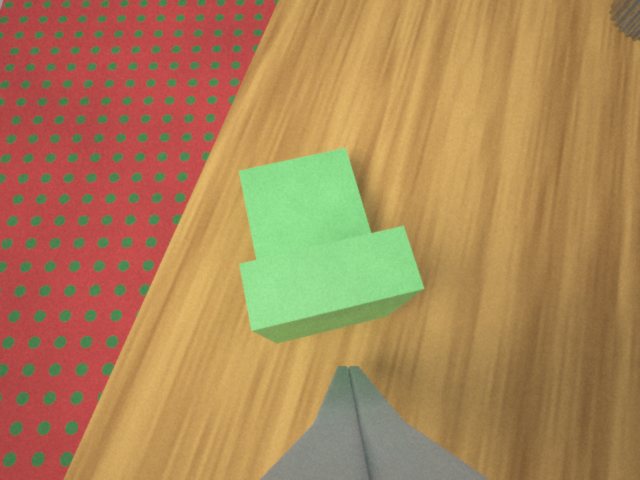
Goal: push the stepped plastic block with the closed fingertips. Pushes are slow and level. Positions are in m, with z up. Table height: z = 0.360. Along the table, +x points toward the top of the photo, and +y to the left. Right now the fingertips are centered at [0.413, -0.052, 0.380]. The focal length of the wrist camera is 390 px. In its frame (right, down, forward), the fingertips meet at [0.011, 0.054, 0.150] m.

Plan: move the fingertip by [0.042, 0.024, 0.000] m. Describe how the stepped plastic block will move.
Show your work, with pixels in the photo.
The push goes from [348, 380] to [288, 274].
In the photo, it goes mostly up.
The center of mass is at [318, 260].
The push's line passes left of the center of mass.
Pushing up, left of the center of mass, turns it clockwise.
Answer: It slides, and turns clockwise by about 25° (seen from above).

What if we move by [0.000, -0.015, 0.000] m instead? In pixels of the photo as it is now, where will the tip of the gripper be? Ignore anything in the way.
[388, 380]

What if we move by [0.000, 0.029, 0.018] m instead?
[267, 382]

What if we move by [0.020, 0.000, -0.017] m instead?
[344, 330]

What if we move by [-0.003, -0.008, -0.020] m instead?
[362, 387]
